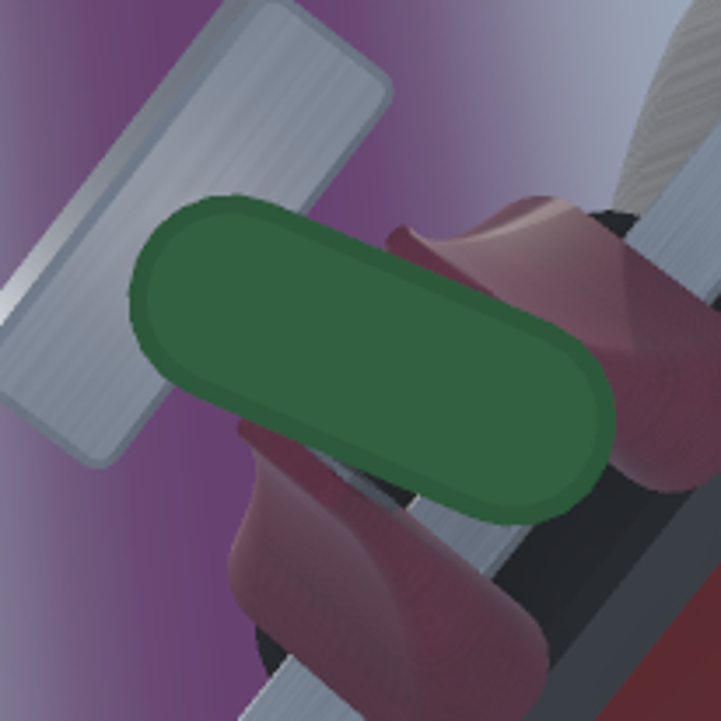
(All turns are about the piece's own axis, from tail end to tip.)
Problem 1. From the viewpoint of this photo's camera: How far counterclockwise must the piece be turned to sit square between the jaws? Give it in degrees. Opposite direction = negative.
-15.6

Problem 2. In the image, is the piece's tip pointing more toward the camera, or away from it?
toward

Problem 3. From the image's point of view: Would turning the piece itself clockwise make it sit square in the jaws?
yes

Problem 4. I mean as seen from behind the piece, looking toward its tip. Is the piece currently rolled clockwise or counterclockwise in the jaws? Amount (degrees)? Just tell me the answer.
clockwise, 15.6 deg
